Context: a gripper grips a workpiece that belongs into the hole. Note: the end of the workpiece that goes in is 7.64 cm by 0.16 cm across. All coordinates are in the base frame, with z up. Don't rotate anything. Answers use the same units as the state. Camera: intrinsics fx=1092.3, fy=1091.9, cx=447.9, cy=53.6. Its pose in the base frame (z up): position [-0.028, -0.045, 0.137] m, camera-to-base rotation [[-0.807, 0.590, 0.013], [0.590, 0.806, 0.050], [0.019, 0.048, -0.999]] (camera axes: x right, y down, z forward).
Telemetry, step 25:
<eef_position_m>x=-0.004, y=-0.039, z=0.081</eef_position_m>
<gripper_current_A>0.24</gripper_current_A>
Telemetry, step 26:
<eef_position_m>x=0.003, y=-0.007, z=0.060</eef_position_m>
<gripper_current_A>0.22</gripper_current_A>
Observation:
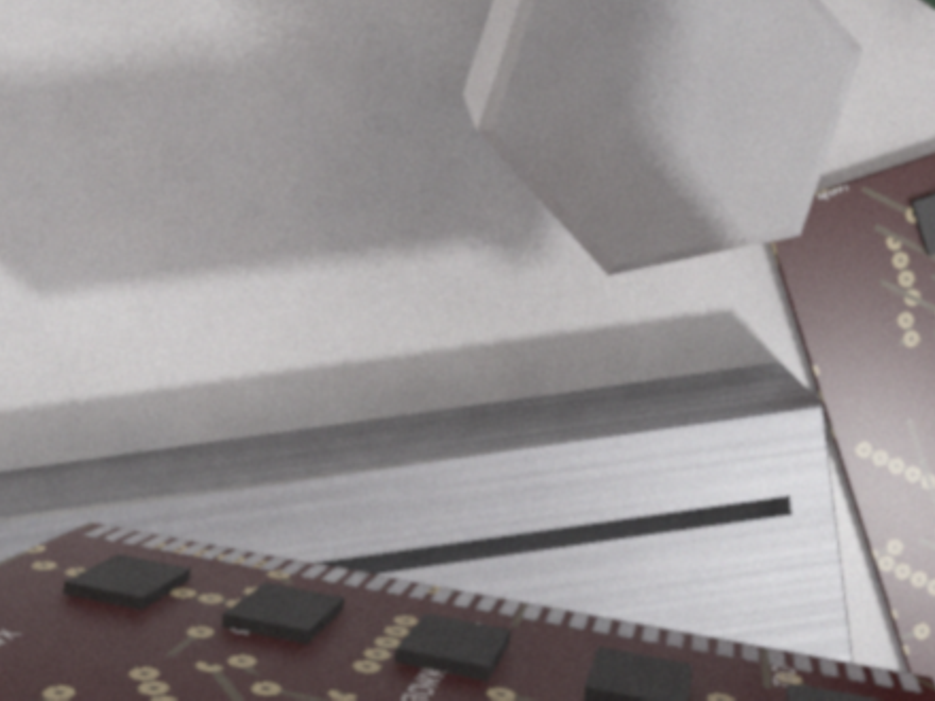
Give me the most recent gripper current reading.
0.22 A

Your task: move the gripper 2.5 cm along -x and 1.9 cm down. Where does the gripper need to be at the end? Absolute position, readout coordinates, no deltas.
x=-0.022, y=-0.007, z=0.041

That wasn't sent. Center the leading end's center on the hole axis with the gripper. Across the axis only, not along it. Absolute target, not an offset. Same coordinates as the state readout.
x=0.009, y=0.001, z=0.060
